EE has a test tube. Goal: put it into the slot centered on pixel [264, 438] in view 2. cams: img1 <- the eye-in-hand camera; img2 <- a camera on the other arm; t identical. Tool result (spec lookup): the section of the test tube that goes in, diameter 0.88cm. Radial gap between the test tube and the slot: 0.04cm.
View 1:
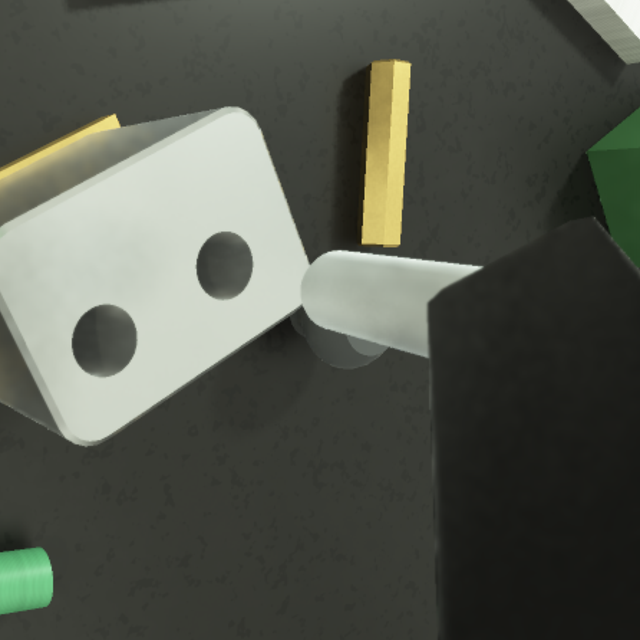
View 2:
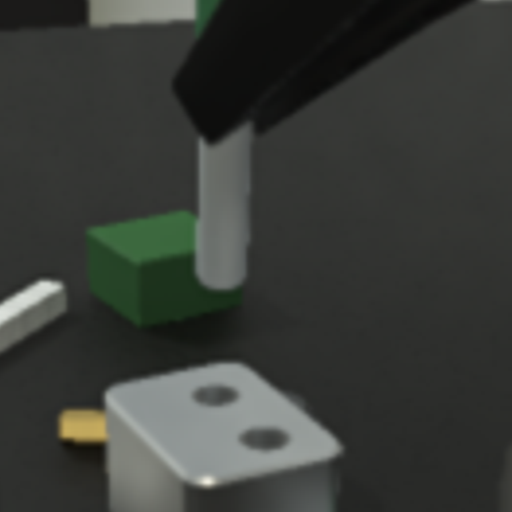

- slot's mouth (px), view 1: [105, 340]
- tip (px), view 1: [331, 289]
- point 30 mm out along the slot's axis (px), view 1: [243, 380]
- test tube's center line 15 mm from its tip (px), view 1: [416, 306]
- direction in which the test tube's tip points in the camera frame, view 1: [-0.30, -0.13, 0.94]
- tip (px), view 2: [221, 277]
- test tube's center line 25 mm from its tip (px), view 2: [225, 147]
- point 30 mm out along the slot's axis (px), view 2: [268, 280]
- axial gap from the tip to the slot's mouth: 25 mm
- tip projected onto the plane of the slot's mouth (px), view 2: [221, 401]
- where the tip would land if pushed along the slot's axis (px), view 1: [208, 275]

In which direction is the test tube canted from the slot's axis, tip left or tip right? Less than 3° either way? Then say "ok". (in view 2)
ok

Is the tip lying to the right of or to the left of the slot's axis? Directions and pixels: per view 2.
left

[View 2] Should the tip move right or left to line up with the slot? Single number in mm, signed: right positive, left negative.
8

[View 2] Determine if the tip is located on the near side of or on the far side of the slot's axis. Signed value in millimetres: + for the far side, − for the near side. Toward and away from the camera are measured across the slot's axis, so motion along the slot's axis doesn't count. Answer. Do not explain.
16

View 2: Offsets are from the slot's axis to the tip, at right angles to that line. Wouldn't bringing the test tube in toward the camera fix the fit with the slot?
Yes

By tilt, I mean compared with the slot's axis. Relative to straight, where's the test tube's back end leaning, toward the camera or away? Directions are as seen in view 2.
It's leaning toward the camera.

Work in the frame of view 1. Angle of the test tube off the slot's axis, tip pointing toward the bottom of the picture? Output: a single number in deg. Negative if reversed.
-3

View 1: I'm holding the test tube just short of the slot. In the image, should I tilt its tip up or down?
Down
